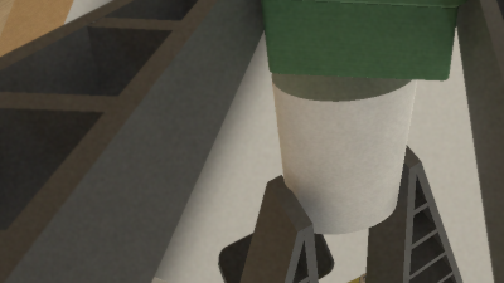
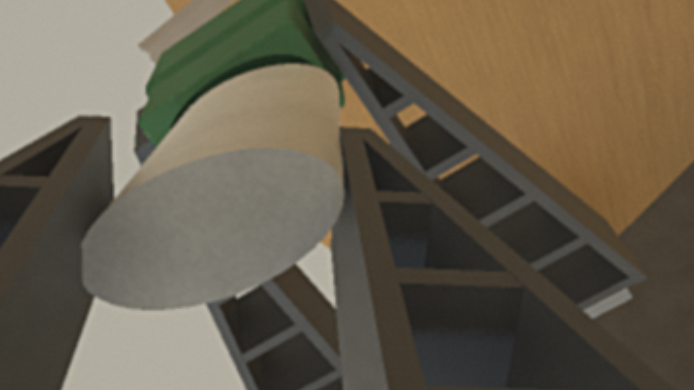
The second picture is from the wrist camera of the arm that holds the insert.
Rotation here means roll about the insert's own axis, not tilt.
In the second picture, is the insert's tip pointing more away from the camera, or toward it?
Away

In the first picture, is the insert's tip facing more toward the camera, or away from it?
Toward

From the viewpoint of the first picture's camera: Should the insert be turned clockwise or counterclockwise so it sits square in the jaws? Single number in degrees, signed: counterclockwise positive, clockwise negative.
25

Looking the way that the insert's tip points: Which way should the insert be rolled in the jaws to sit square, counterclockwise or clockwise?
Clockwise
